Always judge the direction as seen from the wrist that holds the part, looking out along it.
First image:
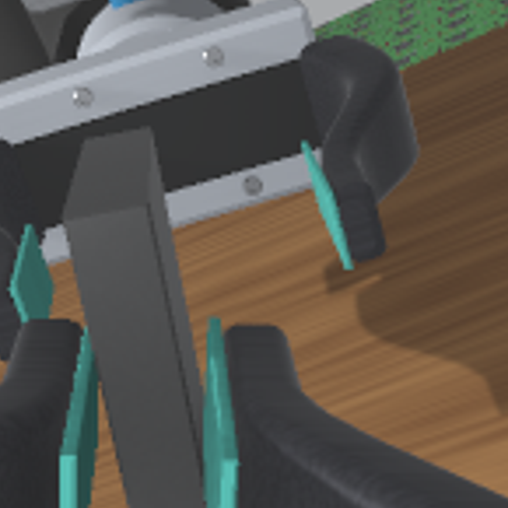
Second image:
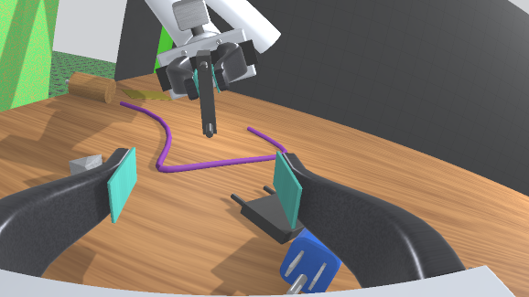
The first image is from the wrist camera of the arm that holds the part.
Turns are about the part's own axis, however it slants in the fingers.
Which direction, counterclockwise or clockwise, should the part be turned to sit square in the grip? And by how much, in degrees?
clockwise, 13°
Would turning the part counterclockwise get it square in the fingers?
no
